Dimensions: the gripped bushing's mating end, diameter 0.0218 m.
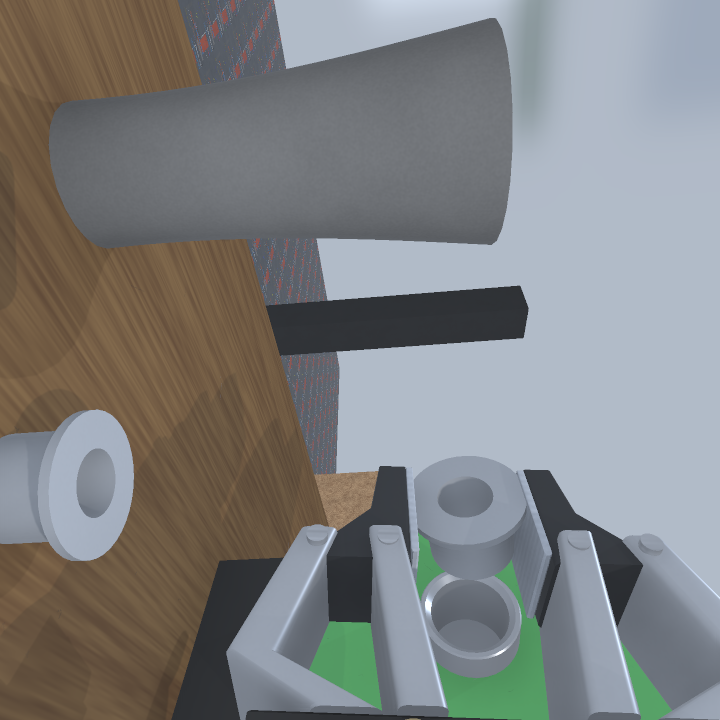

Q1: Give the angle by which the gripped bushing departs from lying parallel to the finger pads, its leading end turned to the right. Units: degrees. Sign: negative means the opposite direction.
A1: 12
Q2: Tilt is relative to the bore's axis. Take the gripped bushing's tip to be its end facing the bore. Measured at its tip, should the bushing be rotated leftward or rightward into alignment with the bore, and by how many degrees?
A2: Leftward, 6°
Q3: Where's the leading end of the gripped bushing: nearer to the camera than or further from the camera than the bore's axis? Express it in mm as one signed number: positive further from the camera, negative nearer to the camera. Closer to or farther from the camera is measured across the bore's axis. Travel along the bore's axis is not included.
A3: 0
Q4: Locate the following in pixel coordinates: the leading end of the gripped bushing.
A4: [471, 543]
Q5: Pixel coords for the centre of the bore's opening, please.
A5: [469, 609]
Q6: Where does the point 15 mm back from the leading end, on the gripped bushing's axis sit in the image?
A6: [465, 503]
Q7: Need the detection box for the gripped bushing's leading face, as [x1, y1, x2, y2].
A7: [430, 512, 514, 579]
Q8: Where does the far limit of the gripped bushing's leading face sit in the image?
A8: [472, 512]
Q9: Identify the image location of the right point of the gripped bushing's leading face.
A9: [514, 544]
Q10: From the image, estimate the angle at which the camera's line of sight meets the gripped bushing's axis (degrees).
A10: 40°
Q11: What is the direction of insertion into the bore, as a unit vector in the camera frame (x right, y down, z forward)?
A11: [0.09, 0.86, 0.50]
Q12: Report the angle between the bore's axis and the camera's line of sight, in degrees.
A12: 34°
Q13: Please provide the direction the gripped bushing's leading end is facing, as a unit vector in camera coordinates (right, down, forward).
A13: [0.20, 0.85, 0.49]
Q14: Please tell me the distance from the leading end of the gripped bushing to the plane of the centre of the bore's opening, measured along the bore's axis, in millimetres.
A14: 28 mm
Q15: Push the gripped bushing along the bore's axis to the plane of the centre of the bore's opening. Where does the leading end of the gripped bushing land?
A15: [470, 609]
